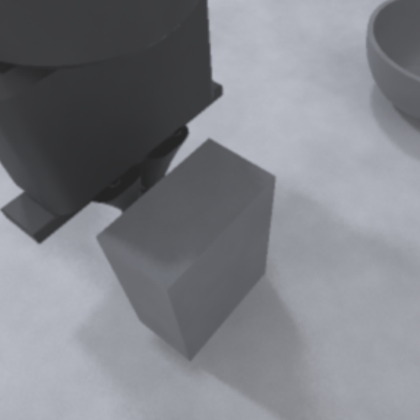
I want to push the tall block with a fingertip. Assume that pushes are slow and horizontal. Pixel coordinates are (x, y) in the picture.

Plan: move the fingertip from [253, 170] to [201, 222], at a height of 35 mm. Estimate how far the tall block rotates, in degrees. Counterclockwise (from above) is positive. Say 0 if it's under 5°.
19
